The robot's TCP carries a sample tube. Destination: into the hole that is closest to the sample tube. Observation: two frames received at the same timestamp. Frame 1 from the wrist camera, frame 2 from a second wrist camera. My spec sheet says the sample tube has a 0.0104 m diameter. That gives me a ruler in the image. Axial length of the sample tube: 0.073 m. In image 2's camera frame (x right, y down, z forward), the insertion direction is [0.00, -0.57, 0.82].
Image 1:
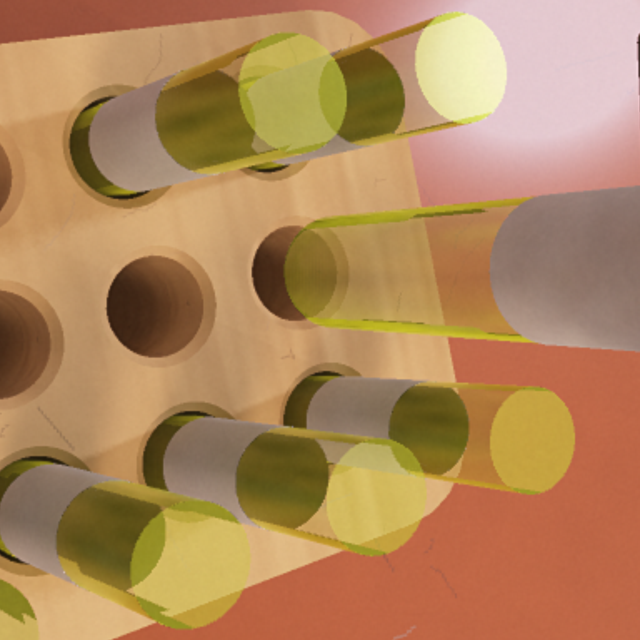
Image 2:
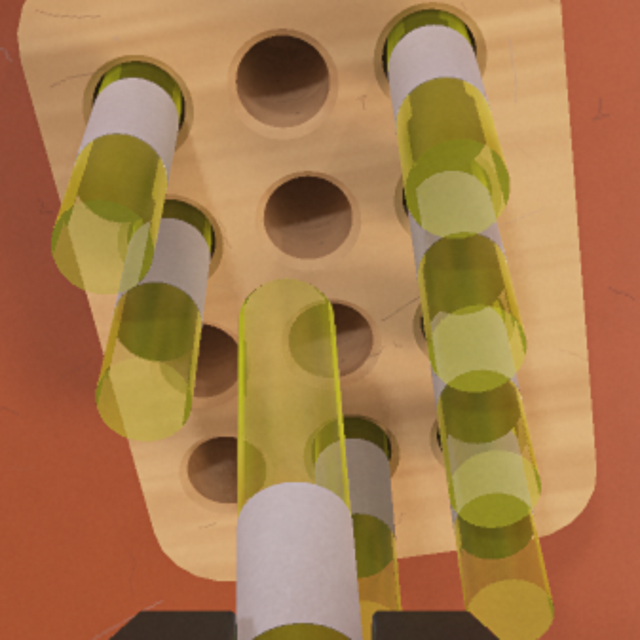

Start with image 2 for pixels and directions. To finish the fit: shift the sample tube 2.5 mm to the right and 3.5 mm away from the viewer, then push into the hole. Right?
No. Swing the sample tube's tail end 4 degrees toward the viewer, pivoting on its tip. Then make that move, and guide it straight in.
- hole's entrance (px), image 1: (159, 306)
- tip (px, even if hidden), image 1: (331, 272)
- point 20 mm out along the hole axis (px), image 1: (236, 303)
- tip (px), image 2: (286, 316)
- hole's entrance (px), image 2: (308, 221)
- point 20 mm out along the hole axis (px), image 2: (308, 291)
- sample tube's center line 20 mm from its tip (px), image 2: (290, 422)
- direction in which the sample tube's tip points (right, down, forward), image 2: [-0.03, -0.63, 0.77]
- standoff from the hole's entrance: 33.3 mm
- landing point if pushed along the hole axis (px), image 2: (288, 196)
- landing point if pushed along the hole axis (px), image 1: (187, 283)

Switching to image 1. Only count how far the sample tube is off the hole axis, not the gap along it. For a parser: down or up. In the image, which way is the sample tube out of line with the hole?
up

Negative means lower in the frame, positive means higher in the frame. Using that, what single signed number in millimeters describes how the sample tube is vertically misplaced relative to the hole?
+2.4 mm
